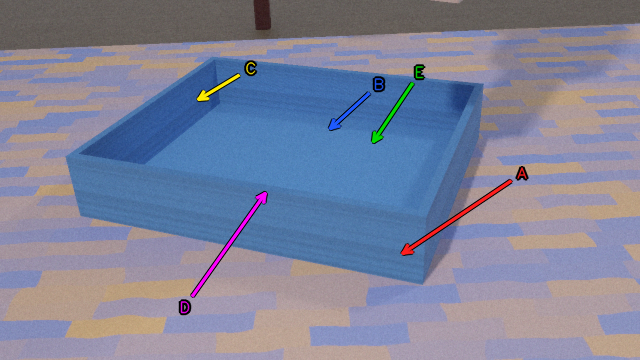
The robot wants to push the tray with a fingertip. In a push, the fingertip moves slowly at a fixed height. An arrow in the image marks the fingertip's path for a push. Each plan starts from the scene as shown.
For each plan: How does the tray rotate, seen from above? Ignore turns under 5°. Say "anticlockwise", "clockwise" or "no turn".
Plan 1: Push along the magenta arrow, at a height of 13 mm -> no turn
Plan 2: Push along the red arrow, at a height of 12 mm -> clockwise
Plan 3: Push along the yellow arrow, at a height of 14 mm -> anticlockwise
